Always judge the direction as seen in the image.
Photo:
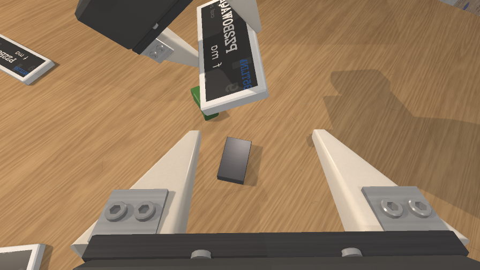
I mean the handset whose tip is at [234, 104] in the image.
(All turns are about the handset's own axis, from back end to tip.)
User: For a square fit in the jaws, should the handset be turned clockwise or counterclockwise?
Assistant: Counterclockwise
